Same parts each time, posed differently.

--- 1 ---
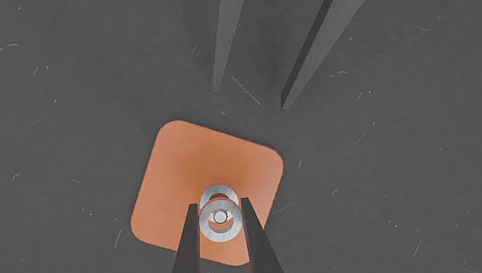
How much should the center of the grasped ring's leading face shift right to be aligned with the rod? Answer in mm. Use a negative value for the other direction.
0.0

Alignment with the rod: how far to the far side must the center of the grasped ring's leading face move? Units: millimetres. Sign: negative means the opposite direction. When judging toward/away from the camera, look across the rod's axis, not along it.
0.0

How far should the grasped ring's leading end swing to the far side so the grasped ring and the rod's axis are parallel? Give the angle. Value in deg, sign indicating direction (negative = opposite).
0
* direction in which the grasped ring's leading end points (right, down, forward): [-0.10, -0.09, 0.99]

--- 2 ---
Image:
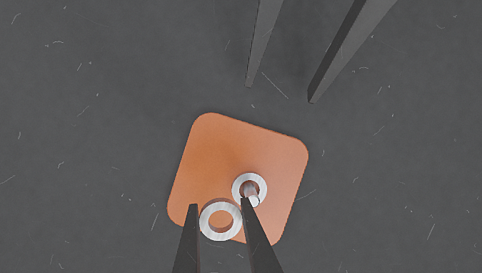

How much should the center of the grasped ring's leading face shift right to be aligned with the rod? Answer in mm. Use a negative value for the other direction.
15.5

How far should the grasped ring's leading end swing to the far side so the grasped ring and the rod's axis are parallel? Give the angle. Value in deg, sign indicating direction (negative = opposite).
6
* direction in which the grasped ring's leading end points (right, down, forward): [-0.11, -0.23, 0.97]

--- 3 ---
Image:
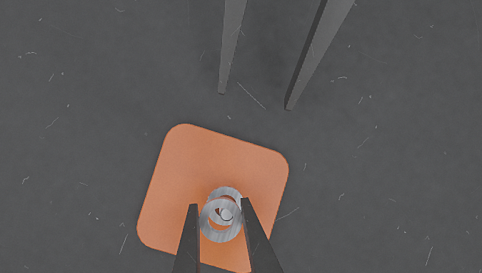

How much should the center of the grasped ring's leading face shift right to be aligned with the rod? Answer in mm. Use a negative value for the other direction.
2.6

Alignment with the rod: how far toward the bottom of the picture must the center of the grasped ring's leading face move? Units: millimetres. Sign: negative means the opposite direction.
-1.3

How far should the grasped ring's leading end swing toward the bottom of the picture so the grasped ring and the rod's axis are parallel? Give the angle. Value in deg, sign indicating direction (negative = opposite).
1
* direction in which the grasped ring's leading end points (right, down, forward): [-0.07, 0.02, 1.00]

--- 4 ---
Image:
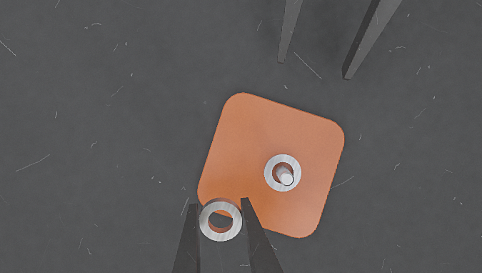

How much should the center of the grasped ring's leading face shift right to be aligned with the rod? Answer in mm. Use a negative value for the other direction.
28.5

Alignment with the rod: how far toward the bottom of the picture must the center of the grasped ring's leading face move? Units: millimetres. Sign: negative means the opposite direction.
-14.7

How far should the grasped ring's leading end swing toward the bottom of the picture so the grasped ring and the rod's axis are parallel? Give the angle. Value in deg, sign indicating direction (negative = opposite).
11
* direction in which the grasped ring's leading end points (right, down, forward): [-0.02, -0.20, 0.98]

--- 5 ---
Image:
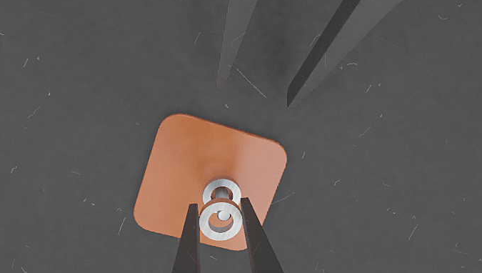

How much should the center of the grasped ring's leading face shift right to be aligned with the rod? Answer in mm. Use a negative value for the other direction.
1.6

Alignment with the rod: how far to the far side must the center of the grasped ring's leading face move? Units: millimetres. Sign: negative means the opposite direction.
0.0

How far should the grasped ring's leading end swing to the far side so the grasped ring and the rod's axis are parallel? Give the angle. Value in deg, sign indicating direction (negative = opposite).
0
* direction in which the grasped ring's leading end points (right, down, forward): [-0.10, -0.26, 0.96]

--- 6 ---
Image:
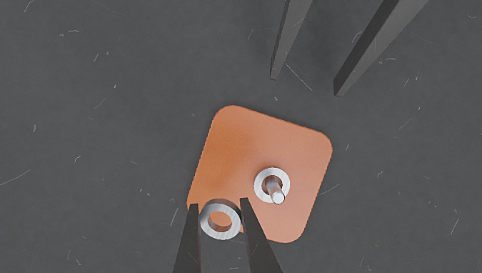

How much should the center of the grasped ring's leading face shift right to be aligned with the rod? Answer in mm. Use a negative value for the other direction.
25.5

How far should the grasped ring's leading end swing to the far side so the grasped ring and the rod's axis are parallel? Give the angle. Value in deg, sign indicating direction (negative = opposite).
7
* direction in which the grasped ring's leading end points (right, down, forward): [0.17, -0.34, 0.92]
